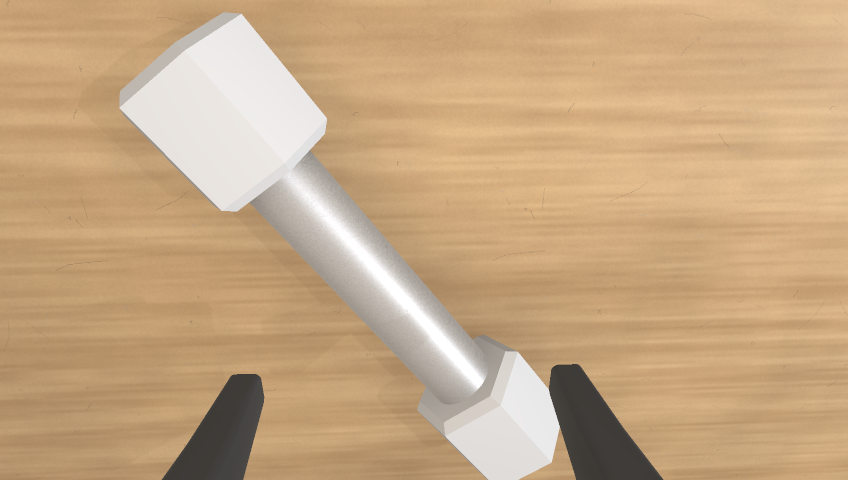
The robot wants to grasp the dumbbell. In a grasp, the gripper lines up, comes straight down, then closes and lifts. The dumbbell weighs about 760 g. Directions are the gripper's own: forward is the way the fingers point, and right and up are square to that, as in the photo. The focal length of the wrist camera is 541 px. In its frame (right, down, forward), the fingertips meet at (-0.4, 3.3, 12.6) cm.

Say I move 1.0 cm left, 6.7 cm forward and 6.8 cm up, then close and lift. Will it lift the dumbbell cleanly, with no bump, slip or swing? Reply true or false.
false
